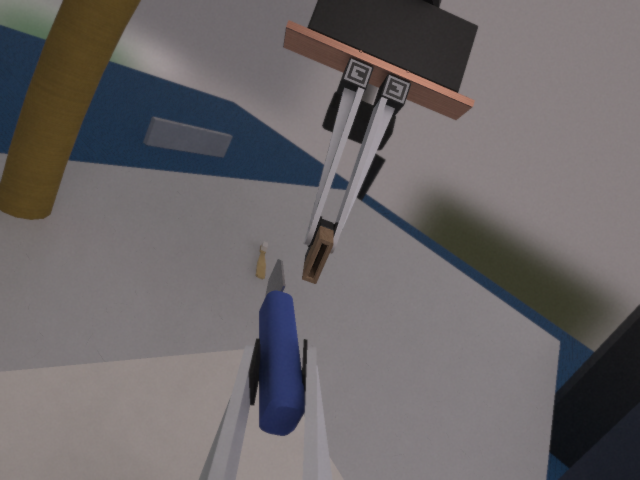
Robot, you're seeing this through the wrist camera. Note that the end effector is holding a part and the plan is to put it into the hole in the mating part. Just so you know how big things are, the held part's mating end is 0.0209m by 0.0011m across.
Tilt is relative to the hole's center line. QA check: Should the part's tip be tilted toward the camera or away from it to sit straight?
The tip should be tilted 2° away from the camera.
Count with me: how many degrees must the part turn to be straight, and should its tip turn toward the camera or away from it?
2 degrees, away from the camera.
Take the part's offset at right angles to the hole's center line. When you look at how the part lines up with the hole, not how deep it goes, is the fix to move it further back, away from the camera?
Yes
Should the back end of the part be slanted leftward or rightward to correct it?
It should be slanted leftward.
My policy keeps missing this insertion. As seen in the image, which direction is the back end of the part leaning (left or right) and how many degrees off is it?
Right, 10 degrees
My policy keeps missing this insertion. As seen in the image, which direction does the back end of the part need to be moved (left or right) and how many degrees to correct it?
Left, 10 degrees
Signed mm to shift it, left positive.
-22.9 mm
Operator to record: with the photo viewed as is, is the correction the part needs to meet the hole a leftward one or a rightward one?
Rightward
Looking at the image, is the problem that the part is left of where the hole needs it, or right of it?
It's left of it.
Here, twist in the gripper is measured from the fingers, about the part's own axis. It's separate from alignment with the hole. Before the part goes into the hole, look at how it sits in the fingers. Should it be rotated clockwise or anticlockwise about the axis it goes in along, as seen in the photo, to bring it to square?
It should be rotated anticlockwise.
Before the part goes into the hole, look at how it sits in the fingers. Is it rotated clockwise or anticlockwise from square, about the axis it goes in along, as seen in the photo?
It's rotated clockwise from square.
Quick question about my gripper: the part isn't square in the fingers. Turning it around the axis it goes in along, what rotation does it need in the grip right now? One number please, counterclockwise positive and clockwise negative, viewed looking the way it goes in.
22°
